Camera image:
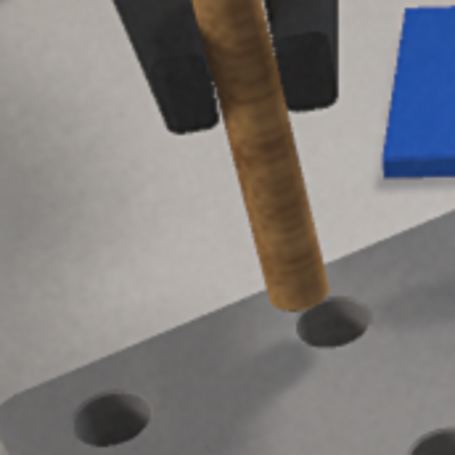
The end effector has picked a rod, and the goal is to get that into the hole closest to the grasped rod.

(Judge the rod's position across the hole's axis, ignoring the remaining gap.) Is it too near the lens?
Yes
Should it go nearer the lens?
No
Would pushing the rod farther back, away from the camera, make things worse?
No
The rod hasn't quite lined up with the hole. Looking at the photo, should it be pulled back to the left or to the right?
It should be pulled back to the right.
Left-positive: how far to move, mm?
-3.6 mm
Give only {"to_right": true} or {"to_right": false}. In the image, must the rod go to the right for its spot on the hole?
{"to_right": true}
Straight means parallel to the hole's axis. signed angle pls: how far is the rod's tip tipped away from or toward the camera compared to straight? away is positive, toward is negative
-9.5°
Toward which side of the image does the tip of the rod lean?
Right
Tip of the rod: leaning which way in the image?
Right
